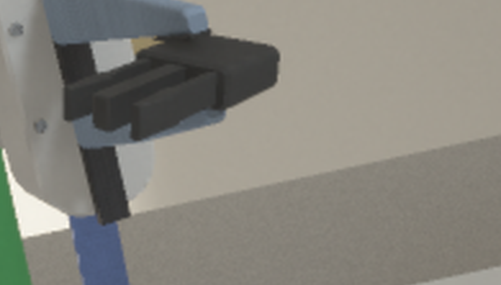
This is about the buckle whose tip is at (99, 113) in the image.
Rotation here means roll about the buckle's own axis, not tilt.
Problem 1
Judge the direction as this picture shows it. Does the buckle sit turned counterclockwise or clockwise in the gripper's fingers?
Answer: Clockwise

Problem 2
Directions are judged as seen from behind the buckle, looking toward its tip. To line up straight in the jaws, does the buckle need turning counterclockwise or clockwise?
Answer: Clockwise
